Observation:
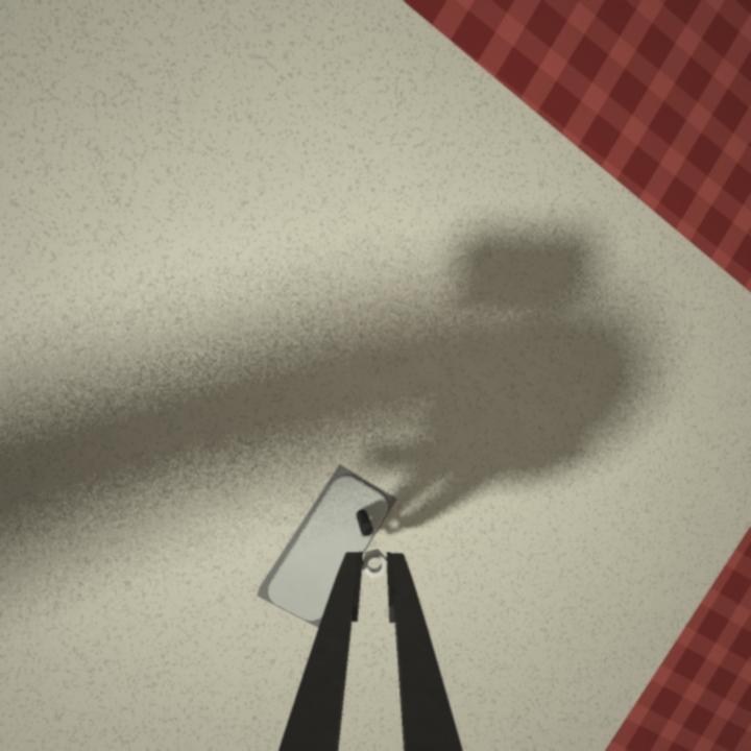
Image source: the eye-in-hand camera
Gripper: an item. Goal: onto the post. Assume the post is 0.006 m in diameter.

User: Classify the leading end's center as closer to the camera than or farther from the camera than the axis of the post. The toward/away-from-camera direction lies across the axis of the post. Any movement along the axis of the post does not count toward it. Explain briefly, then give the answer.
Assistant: Leading end at (374, 560), post at (366, 530)
Gap along the axis ≈ 1.9 mm
Pushed straight on, it lands at (373, 558)
Its miss has a component of 29.1 px farther from the camera
Scale that way ≈ 2.17 px/mm
Offset = 29.1 / 2.17 = 13.4 mm
Answer: Farther

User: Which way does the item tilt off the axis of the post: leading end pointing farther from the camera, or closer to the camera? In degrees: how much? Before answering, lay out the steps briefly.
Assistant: If it were straight, the item would be seen about 28° from end-on
It's seen about 21° from end-on
Its rear end leans 28 - 21 = 7° closer to the camera, so its leading end points farther from the camera
Answer: 7° farther

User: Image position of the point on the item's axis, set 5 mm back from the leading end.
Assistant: (374, 565)

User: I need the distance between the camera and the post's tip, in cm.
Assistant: 18.0 cm

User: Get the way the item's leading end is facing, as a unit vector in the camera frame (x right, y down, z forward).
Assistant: [-0.05, 0.10, 0.99]

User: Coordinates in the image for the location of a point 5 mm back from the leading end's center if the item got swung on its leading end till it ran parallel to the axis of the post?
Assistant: (376, 566)

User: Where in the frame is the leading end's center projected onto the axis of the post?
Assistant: (367, 531)
